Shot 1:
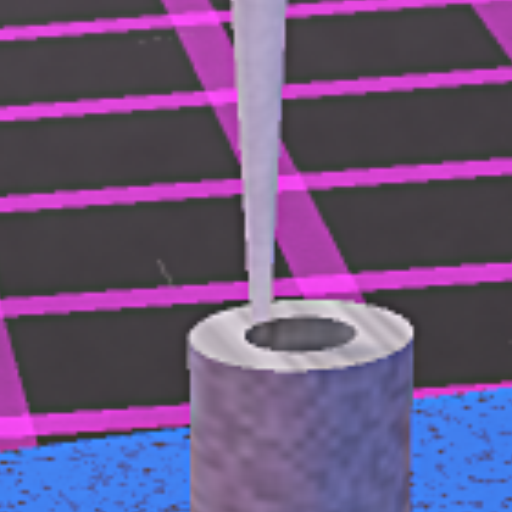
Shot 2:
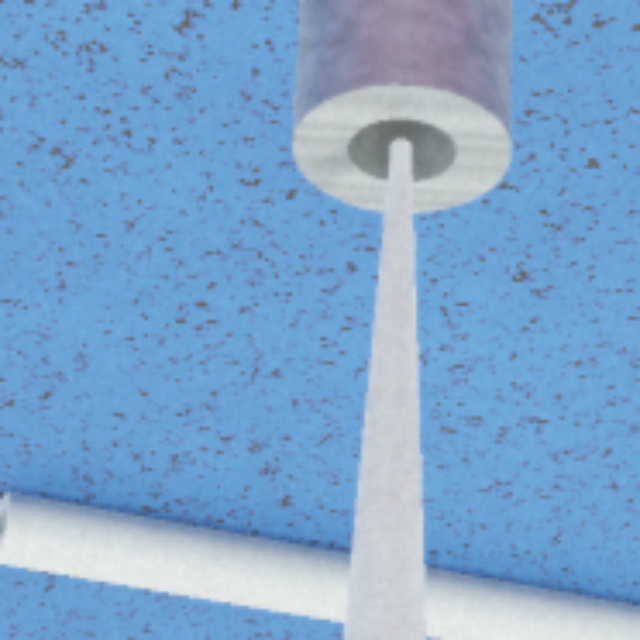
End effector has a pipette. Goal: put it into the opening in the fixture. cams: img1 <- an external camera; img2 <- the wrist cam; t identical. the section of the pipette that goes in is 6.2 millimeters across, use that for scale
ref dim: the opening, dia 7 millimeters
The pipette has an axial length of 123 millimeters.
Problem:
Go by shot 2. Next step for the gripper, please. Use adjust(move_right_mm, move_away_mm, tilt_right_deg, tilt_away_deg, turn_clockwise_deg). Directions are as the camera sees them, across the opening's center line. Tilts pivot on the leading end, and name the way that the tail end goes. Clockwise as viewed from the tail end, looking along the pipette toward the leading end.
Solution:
adjust(0.1, 2.7, 0, 0, 0)
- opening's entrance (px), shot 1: (300, 334)
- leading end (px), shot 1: (260, 318)
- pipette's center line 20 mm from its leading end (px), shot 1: (259, 16)
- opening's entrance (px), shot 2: (402, 151)
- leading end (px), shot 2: (401, 145)
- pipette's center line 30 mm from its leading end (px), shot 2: (387, 569)
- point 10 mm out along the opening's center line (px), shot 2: (398, 282)
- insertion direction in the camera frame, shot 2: [0.00, -0.88, 0.48]
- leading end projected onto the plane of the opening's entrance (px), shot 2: (401, 126)
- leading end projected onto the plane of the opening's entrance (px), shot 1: (260, 340)

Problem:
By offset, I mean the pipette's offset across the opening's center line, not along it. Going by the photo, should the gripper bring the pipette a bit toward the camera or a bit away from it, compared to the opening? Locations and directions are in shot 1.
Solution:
A bit away from the camera, 1.0 mm.

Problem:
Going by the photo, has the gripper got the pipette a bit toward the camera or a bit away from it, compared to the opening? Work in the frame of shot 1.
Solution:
A bit toward the camera, 1.0 mm.

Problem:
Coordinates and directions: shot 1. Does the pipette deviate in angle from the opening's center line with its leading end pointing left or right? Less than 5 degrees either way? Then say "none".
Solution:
none
